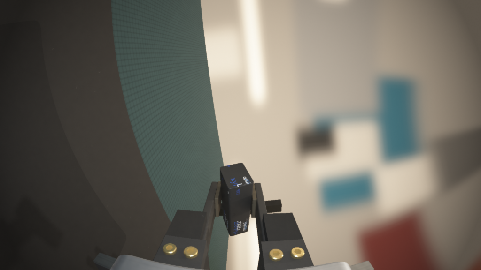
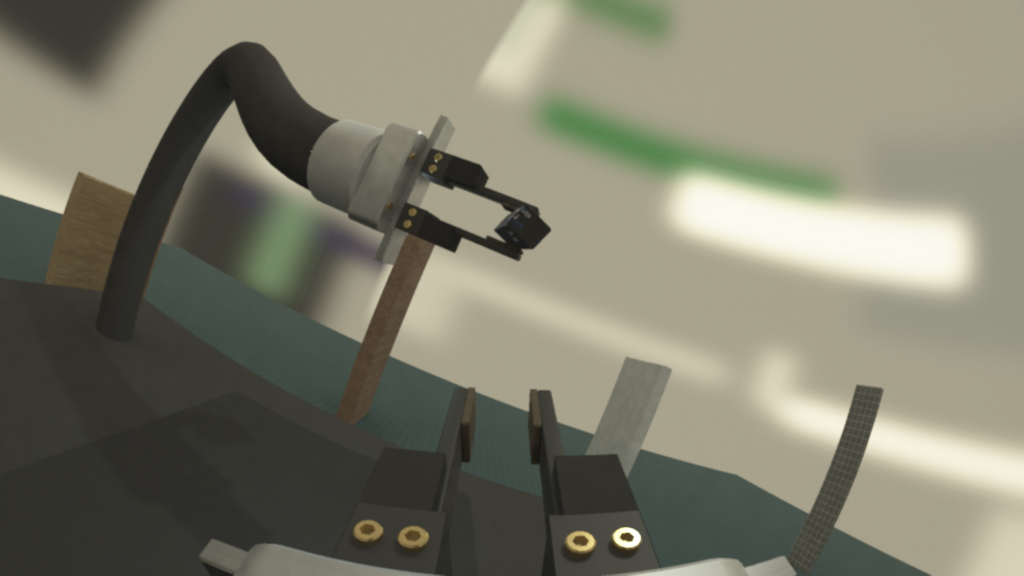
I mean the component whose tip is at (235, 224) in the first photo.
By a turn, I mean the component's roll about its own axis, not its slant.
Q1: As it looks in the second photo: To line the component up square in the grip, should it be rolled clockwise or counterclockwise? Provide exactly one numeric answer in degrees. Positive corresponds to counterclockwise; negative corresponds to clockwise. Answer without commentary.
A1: 20.6

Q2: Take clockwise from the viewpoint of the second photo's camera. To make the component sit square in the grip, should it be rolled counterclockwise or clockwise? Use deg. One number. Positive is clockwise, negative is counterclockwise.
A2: -20.6

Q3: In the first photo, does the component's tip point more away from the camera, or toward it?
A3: Away
